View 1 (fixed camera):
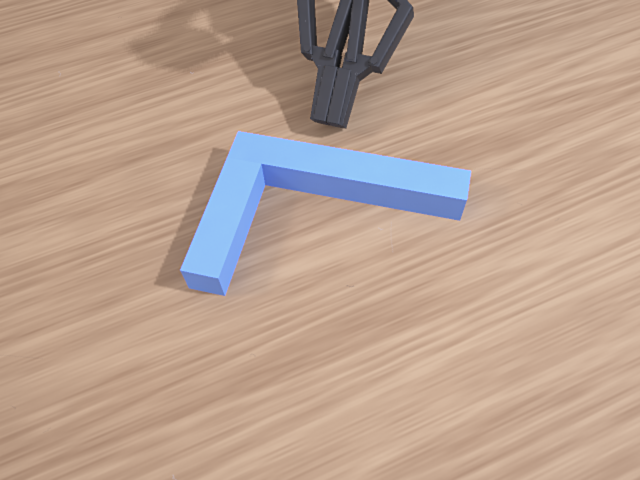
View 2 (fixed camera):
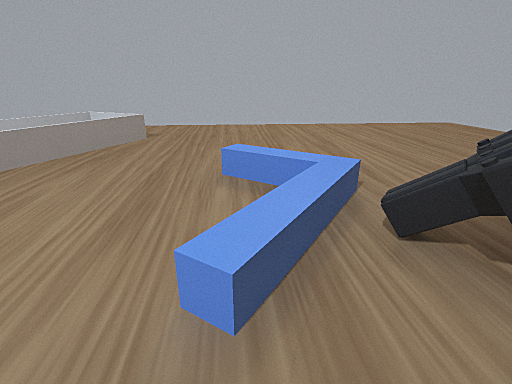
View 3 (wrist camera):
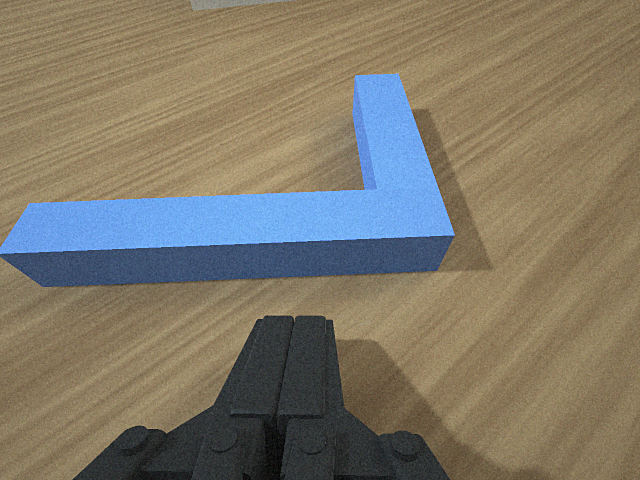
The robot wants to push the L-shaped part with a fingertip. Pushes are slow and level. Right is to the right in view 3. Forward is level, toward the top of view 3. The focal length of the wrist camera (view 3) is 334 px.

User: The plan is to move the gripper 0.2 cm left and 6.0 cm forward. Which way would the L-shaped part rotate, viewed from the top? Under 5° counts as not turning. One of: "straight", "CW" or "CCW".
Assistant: straight

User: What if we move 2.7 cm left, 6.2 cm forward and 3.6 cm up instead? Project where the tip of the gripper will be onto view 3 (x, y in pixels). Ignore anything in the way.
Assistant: (210, 118)
